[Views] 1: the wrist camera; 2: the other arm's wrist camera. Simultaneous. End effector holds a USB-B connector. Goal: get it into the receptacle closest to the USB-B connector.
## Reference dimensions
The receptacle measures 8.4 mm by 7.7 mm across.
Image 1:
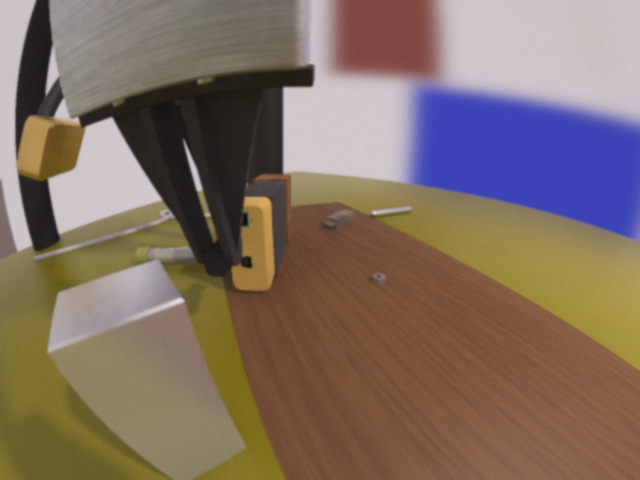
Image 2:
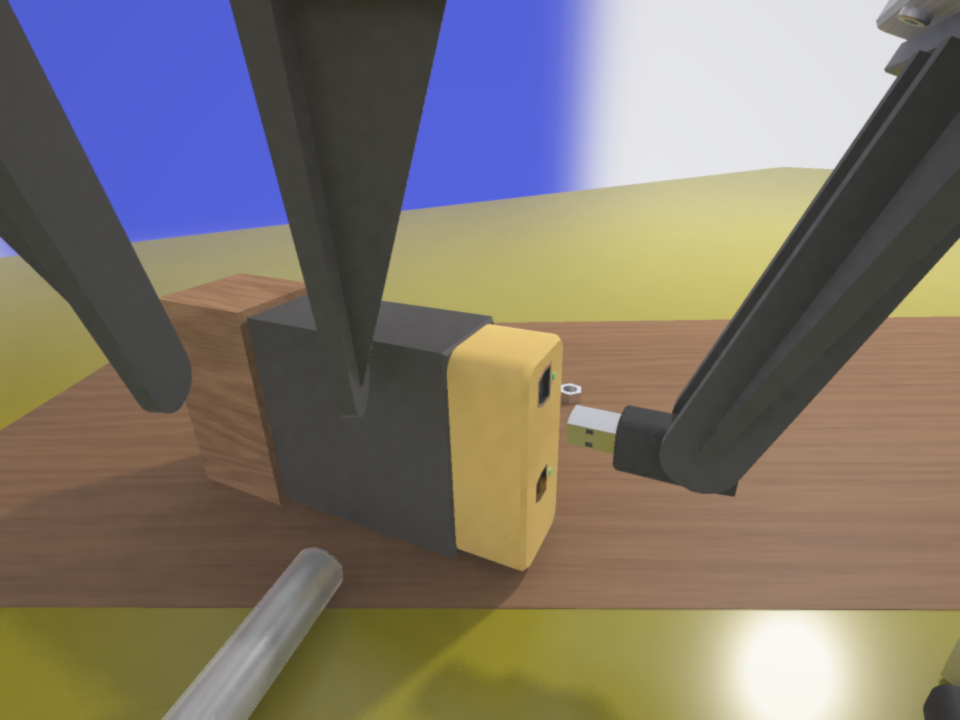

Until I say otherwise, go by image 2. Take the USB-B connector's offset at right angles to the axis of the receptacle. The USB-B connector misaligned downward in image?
Yes
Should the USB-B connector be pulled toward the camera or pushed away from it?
pulled
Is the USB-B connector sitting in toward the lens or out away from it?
out
